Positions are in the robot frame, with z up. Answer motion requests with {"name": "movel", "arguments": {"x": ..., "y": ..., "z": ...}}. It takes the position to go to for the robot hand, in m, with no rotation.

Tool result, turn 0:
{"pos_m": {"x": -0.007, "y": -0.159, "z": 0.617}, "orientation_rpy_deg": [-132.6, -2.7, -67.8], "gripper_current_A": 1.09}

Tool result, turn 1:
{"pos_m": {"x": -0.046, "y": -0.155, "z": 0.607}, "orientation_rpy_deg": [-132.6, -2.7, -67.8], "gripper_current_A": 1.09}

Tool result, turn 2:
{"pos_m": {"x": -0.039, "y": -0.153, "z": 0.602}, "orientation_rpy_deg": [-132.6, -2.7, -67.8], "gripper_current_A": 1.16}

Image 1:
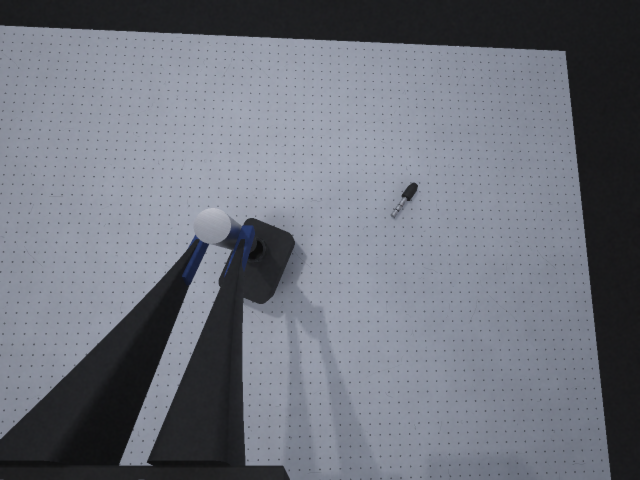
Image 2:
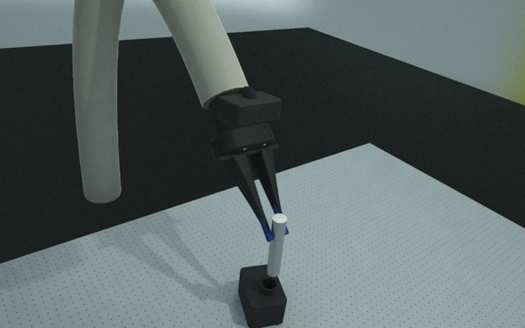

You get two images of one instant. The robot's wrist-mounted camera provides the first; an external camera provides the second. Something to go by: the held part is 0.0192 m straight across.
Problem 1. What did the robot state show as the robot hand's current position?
{"x": -0.039, "y": -0.153, "z": 0.602}
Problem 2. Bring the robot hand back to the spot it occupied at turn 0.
{"name": "movel", "arguments": {"x": -0.007, "y": -0.159, "z": 0.617}}
